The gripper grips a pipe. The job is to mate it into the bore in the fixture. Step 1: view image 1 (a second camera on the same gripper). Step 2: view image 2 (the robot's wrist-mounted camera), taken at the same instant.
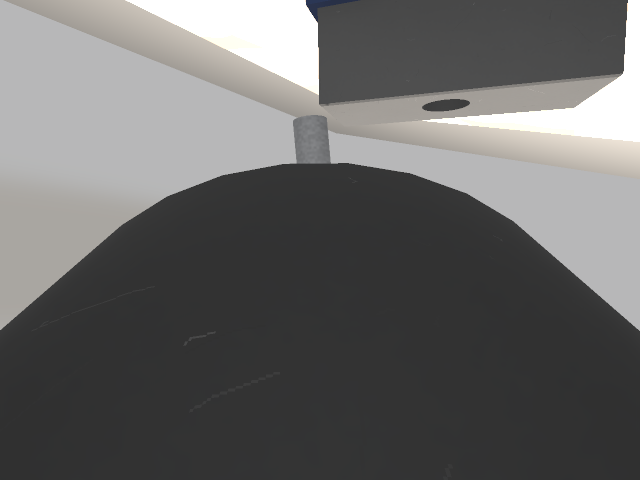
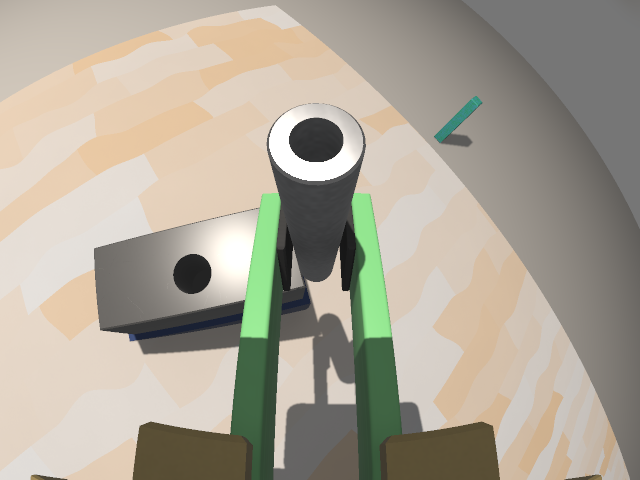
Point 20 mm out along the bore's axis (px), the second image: [171, 257]
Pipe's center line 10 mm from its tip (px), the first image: [312, 152]
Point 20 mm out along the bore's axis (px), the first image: [444, 172]
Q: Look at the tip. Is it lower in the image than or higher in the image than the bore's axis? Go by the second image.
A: Higher
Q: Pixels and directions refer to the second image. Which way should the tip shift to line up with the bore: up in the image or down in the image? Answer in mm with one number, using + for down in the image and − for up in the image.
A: 4
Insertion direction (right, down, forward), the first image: [-0.02, -1.00, -0.09]
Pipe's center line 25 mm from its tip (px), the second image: [316, 246]
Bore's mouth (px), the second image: [192, 273]
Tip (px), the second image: [316, 265]
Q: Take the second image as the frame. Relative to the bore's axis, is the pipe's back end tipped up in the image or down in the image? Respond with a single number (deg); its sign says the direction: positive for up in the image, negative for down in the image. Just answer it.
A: -3
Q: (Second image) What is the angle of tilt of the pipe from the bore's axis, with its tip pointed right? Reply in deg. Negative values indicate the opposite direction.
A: 4
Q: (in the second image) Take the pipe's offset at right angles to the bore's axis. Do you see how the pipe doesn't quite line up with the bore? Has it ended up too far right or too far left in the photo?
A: It's ended up too far right.
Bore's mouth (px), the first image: [445, 105]
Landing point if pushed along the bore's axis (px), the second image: [315, 267]
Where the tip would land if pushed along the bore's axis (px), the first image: [309, 112]
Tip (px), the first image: [309, 120]
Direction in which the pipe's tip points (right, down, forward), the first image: [-0.09, -1.00, -0.04]
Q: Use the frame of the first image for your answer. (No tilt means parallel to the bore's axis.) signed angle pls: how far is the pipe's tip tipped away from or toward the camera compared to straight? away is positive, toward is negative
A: +2°
